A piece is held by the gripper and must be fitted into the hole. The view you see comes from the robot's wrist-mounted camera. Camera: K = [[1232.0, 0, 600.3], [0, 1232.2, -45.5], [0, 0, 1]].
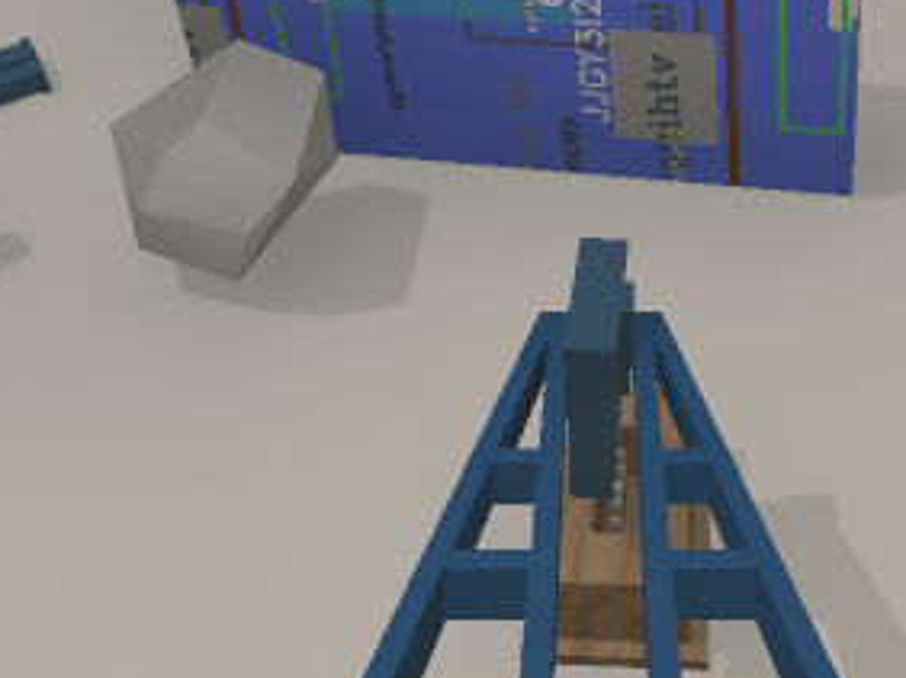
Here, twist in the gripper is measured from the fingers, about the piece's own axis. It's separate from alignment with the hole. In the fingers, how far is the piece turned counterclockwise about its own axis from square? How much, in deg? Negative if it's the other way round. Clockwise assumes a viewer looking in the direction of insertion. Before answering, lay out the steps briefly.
Across its tip, its midline runs from x=576, y=442 to x=618, y=445
Square in the fingers, that would run from x=576, y=444 to x=618, y=444
So it's rolled about 6° clockwise
So: -6
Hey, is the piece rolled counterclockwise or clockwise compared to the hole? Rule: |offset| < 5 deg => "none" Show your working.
Across its tip, its midline runs from x=576, y=442 to x=618, y=445
Matched to the hole, that would run from x=576, y=442 to x=618, y=445
So it's rolled about 0°
So: none
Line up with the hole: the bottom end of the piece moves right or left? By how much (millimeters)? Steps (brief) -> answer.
Tip at x=597, y=444, hole at x=617, y=476
Gap along the axis ≈ 9.1 mm
Pushed straight in, it lands at x=602, y=494
Its miss has a component of 16.8 px left
Scale that way ≈ 8.09 px/mm
Offset = 16.8 / 8.09 = 2.1 mm
So: Right, 2.1 mm
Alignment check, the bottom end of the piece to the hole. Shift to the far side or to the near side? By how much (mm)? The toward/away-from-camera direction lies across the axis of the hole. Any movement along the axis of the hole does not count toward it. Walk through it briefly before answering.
Tip at x=597, y=444, hole at x=617, y=476
Gap along the axis ≈ 9.1 mm
Pushed straight in, it lands at x=602, y=494
Its miss has a component of 15.7 px to the near side
Scale that way ≈ 6.93 px/mm
Offset = 15.7 / 6.93 = 2.3 mm
So: Far side, 2.3 mm
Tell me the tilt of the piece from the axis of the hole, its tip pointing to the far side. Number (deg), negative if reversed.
0
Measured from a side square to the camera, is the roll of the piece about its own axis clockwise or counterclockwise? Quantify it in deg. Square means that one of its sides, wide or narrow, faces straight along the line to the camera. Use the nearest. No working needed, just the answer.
Clockwise, 6 deg
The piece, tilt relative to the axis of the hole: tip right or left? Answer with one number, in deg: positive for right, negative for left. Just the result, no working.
-4
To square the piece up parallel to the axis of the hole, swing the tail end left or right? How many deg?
Left, 4 deg
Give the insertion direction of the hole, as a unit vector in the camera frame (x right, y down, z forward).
[0.07, 0.87, 0.48]
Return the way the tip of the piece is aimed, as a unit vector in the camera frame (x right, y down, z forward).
[0.00, 0.88, 0.48]
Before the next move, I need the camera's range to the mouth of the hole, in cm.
16.7 cm
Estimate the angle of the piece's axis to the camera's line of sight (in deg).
39 deg
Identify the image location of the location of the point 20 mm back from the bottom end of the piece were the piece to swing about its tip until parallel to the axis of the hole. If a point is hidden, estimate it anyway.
x=584, y=321
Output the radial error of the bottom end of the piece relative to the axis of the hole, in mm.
3.1 mm
